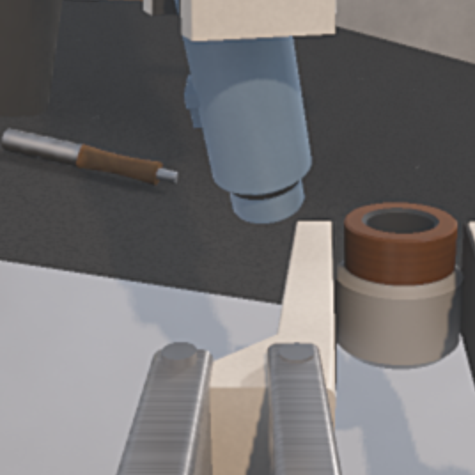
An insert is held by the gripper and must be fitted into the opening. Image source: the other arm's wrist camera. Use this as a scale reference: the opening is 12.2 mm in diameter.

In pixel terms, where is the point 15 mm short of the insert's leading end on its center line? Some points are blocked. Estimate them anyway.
(254, 125)
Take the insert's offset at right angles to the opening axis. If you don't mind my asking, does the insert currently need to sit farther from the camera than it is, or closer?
farther
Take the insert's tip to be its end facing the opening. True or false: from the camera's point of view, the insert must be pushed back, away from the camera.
True
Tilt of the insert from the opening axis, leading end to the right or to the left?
right
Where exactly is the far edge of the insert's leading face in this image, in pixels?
(269, 185)
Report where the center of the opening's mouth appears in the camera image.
(400, 220)
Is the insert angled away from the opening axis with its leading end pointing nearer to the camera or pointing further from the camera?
further
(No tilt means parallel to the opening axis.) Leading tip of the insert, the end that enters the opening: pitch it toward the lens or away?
Toward the lens
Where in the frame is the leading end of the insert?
(268, 203)
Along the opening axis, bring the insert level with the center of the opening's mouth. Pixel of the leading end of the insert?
(269, 236)
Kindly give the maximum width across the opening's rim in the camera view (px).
70
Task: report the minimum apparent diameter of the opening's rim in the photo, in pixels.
23
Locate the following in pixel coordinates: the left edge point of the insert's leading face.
(235, 206)
